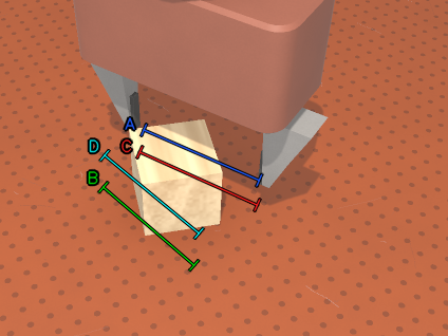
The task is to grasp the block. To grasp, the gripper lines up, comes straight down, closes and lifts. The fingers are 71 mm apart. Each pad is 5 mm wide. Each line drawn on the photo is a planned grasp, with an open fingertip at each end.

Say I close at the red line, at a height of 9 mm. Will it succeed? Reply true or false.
false
